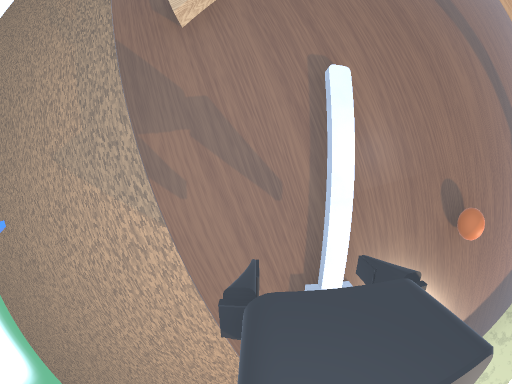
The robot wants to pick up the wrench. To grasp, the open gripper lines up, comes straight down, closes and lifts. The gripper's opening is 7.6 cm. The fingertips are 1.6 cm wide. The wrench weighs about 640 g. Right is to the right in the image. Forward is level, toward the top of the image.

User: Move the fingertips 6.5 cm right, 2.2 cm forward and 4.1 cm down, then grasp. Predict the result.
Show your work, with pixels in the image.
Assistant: Open fingertips: [329, 223] and [396, 220]
Their height above the table: 0.5 cm
Way in: a finger hits the wrench at [332, 216].
Answer: A finger hits the wrench on the way in.
